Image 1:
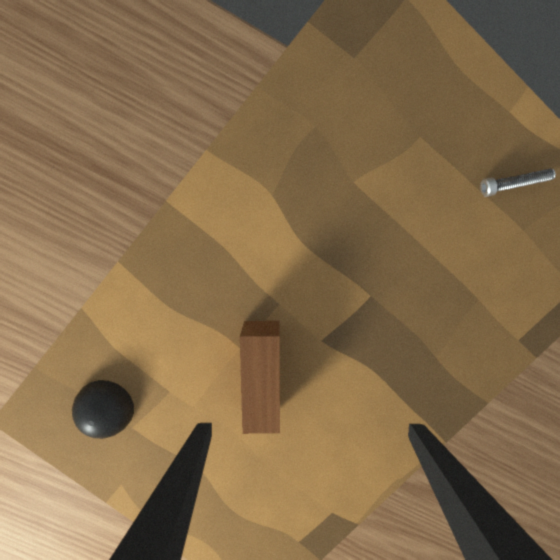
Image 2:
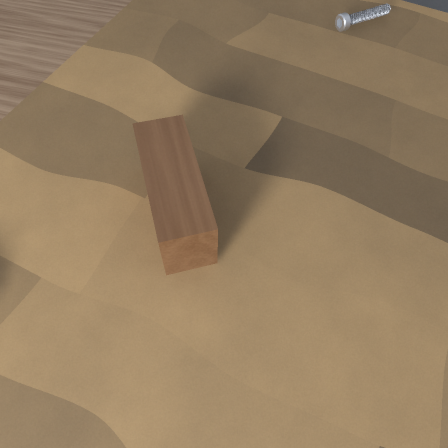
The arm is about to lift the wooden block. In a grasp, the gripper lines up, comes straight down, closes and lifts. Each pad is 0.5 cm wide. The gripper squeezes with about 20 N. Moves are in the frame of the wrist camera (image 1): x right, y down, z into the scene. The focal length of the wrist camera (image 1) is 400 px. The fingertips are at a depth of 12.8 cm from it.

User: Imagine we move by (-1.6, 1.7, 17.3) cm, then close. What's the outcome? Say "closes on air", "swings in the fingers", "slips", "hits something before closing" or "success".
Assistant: success

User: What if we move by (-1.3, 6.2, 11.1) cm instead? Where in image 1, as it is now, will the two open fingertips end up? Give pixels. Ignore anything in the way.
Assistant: (222, 462) and (327, 463)

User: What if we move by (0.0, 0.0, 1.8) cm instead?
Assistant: (220, 410) and (392, 411)

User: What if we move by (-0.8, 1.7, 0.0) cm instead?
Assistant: (187, 483) and (384, 484)

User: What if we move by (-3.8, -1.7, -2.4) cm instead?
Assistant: (50, 398) and (293, 399)

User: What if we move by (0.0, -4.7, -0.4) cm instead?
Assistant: (209, 281) and (412, 282)

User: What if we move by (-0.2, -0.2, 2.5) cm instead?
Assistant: (216, 399) and (380, 400)

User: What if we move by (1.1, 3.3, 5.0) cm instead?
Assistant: (254, 460) and (396, 461)
